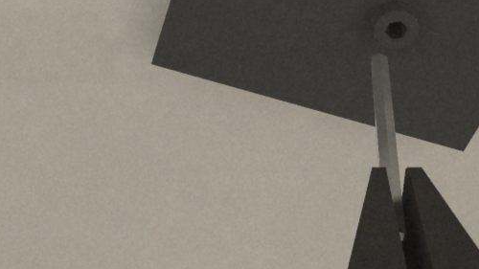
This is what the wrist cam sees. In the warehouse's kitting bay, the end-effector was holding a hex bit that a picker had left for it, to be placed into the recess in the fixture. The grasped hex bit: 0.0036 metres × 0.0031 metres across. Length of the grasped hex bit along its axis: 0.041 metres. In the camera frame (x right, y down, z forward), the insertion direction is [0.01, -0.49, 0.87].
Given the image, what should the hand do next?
Swing the hex bit's rear end 4 degrees right and 5 degrees toward the camera, pivoting on its tip. Twist it 19 degrees clockwise, as seen from its rear end. Shift the hex bit 4 mm right and 5 mm toward the camera. Then guide it straight in.

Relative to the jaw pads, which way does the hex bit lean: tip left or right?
right

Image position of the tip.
(379, 59)

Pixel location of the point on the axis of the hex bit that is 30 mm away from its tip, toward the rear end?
(389, 180)

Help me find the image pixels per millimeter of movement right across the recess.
5.3

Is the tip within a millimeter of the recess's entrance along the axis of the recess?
yes

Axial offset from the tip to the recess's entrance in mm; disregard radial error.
0 mm

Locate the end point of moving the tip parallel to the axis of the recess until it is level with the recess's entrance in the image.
(378, 58)

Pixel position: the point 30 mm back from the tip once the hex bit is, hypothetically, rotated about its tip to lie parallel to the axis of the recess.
(400, 166)

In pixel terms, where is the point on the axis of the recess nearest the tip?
(396, 32)
